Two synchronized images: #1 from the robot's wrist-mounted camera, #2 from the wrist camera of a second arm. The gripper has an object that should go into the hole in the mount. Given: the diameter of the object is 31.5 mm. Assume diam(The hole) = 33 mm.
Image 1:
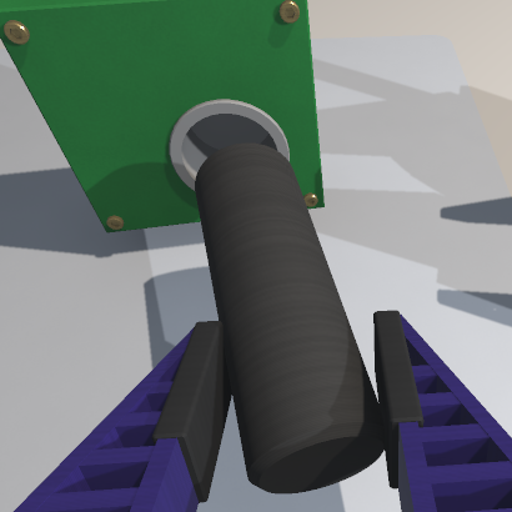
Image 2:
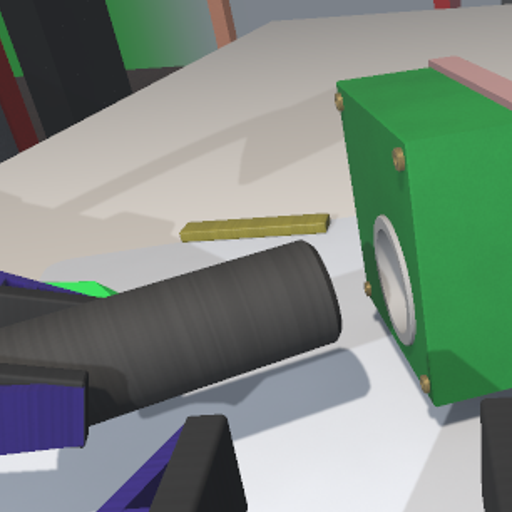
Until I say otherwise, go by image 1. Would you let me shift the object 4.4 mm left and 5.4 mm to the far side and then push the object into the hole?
No. Tilt the object's rear end 8 deg left, pivoting on its tip. Then make that move, and push it straight in.
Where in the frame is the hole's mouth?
(231, 157)
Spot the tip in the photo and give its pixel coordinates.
(245, 182)
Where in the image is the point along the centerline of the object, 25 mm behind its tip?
(260, 236)
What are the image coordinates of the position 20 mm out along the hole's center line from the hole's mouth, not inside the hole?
(232, 192)
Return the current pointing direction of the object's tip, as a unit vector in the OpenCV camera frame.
[-0.30, -0.78, 0.55]
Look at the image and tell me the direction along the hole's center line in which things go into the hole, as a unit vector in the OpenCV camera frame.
[-0.18, -0.77, 0.61]
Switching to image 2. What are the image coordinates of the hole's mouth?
(391, 282)
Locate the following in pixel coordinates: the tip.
(324, 289)
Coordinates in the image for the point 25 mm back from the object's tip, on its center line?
(242, 315)
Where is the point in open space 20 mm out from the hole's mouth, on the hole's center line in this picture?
(328, 295)
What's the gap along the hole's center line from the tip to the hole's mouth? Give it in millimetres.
21.6 mm
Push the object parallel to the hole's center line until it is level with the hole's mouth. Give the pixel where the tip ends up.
(393, 274)
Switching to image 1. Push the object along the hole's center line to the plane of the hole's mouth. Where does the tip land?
(243, 144)
